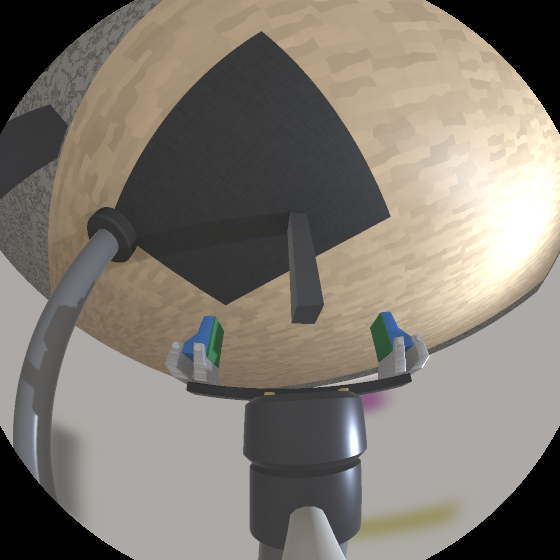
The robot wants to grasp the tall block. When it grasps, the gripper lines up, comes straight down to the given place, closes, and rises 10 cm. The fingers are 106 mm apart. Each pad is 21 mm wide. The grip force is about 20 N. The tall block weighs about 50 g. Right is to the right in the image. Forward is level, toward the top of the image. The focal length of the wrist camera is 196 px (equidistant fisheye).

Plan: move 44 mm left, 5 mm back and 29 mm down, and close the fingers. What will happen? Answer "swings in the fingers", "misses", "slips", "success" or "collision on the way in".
collision on the way in

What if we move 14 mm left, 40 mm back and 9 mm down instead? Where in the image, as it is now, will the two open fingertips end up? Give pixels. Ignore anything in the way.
(218, 337) and (340, 335)

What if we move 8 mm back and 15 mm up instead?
(220, 348) and (375, 344)

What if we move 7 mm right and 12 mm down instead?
(232, 310) and (378, 306)

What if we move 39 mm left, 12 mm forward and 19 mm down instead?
(172, 290) and (321, 288)
